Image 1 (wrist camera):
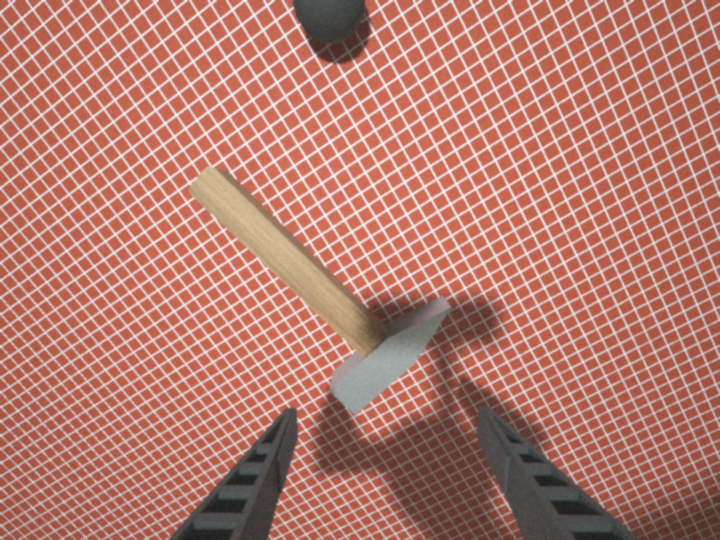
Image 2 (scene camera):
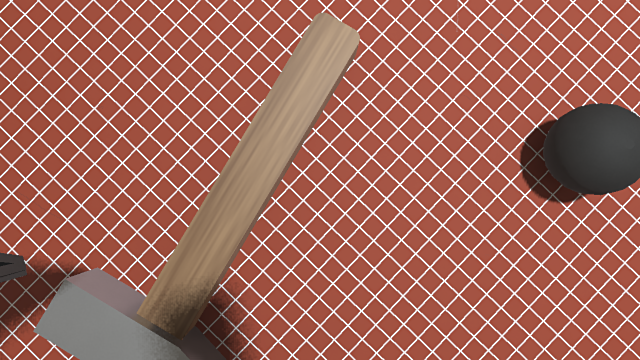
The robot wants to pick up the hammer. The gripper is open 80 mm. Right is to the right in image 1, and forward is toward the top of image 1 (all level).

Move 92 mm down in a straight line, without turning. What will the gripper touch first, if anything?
The table
